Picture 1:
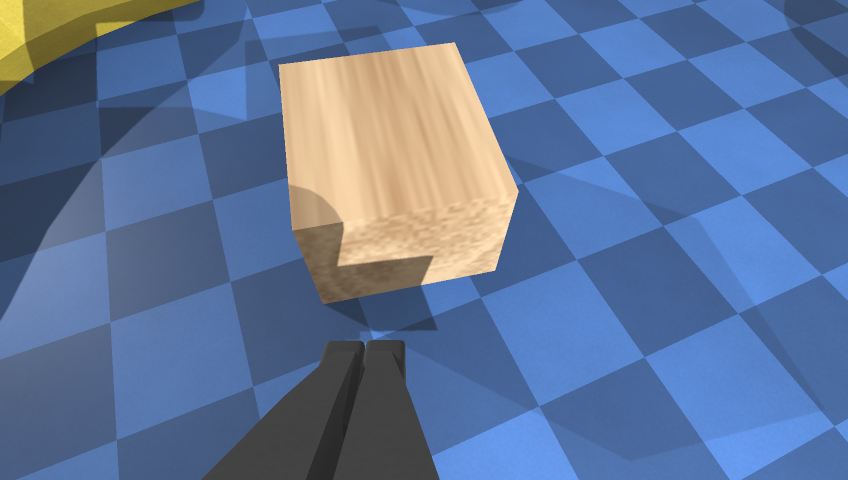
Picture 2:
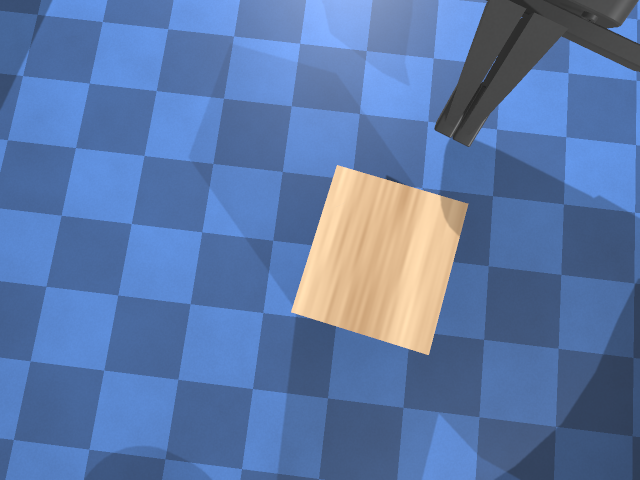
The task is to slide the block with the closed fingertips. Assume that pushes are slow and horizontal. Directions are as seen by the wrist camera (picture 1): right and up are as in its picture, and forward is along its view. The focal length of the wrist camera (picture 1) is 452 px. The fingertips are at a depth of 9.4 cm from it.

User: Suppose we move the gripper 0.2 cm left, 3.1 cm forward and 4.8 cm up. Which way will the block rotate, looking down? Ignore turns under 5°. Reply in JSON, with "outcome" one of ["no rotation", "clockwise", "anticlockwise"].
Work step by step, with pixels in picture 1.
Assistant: The push goes from (367, 379) to (372, 170).
In picture 1, it goes mostly up.
The center of mass is at (390, 170). Projected to the push's height, it's at (389, 157).
The push's line passes left of the center of mass.
Pushing up, left of the center of mass, turns it clockwise.
Answer: {"outcome": "clockwise"}
